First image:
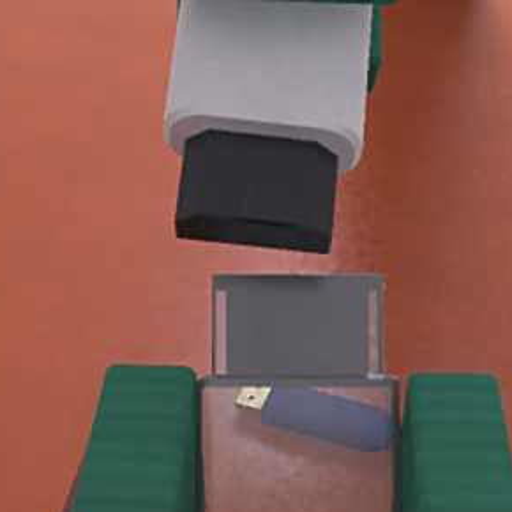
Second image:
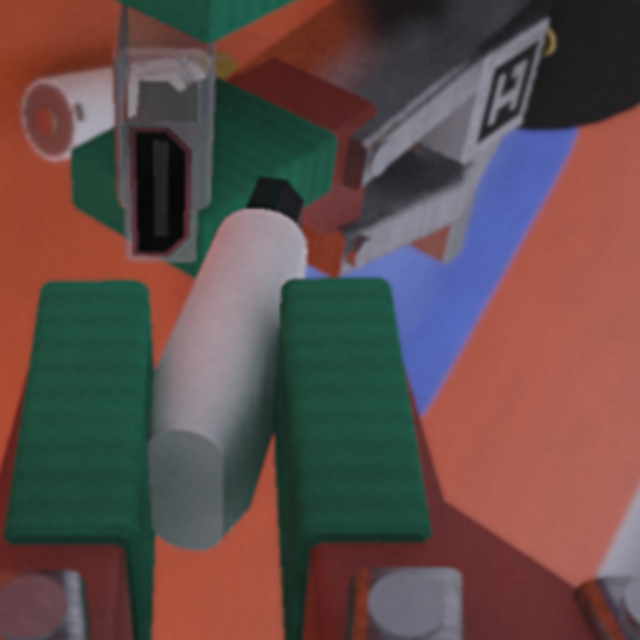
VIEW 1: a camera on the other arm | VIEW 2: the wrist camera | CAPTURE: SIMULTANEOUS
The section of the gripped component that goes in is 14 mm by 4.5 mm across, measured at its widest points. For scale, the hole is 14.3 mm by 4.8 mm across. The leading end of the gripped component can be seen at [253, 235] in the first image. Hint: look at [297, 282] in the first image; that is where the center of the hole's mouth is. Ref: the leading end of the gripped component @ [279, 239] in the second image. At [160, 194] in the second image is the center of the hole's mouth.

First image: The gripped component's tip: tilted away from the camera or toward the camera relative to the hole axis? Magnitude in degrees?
14° toward
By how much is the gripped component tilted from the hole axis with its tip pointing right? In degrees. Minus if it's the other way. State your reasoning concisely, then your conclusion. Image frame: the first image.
Tip at [253, 235]
20 mm back along its center line: [272, 49]
If it were straight, that would be at [252, 15]
The difference has a component of 19.0 px right
At about 10.85 px/mm, that's 19.0 / 10.85 = 1.8 mm
Its tail end leans asin(1.8 / 20) = 5° that way, so its tip points left
=> -5
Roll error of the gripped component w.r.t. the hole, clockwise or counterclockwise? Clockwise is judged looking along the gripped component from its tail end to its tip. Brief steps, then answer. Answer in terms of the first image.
Across its tip, its midline runs from [174, 226] to [331, 243]
Matched to the hole, that would run from [174, 228] to [331, 242]
So it's rolled about 2° counterclockwise
=> counterclockwise
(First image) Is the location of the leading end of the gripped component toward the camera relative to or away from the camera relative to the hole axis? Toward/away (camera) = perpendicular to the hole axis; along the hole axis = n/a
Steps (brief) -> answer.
The first image: tip at [253, 235], hole at [297, 282]
The second image: tip at [279, 239], hole at [160, 194]
Let g be the gap along the axis, d the offset away from the first image's camera, and s the offset to the right in the first image
s ≈ -4.1 mm
In the first image it looks 4.2 mm out along the axis: 0.97 g - 0.24 d - 0.01 s = 4.2
In the second image it looks 12.1 mm across the axis (right is positive): -1.0 d - 0.04 s = 12.1
Solving: g = 1.3 mm, d = -11.9 mm
=> toward
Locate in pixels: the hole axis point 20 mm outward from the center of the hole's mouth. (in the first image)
[296, 89]
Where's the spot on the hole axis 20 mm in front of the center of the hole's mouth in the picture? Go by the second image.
[153, 333]
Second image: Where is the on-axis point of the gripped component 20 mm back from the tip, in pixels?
[235, 360]
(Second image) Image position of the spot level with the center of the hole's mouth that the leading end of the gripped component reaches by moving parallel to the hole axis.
[279, 231]
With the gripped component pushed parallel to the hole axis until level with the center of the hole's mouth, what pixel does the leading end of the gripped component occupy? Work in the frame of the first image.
[253, 249]
